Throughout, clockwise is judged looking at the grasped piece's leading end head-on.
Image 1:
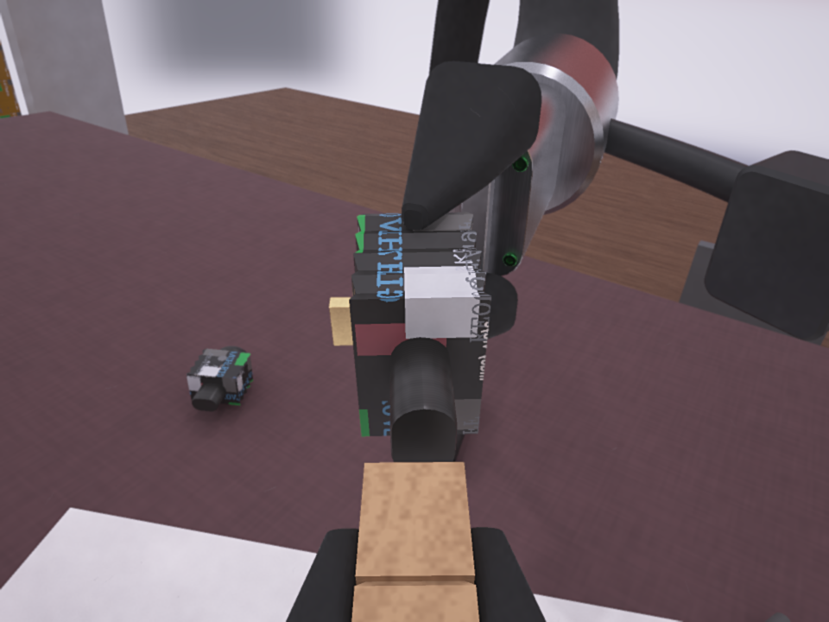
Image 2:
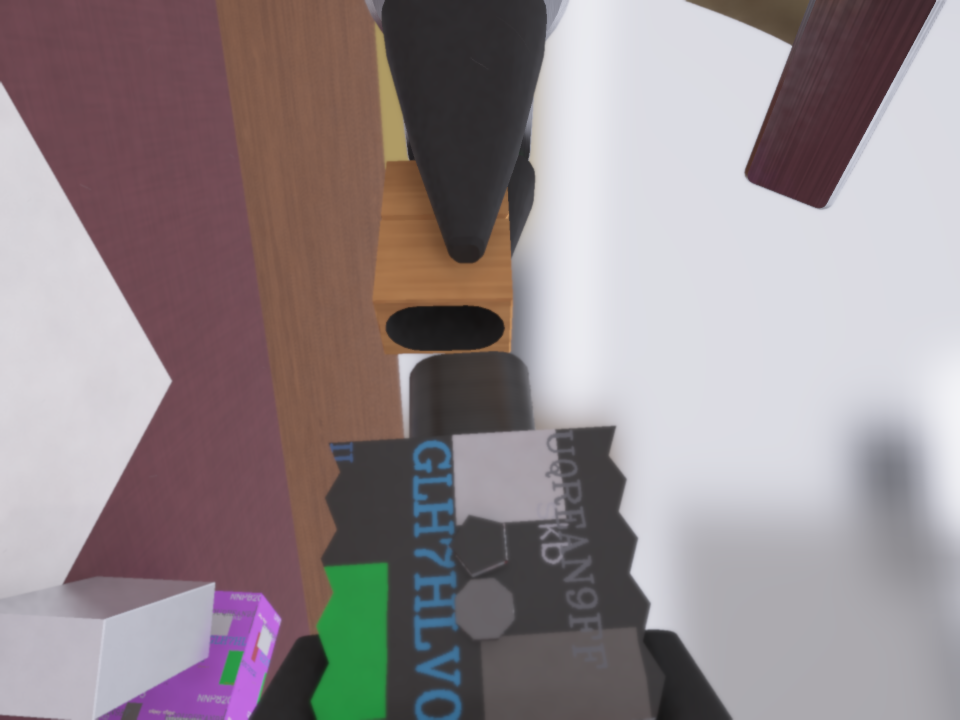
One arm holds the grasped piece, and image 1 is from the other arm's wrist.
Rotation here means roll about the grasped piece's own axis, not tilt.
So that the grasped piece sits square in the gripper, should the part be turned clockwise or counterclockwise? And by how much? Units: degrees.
0°
